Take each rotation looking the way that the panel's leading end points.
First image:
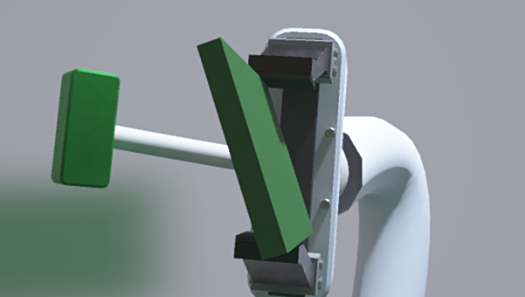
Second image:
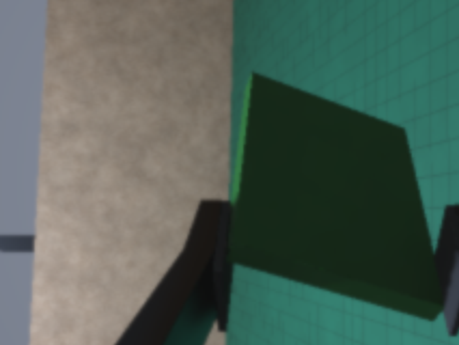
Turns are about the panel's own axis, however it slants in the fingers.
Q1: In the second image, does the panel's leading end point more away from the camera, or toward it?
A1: away
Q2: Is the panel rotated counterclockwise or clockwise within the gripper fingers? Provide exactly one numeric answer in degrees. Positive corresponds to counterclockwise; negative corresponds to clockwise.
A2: -21.6
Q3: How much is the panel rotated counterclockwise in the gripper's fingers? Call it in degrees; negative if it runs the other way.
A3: -21.6
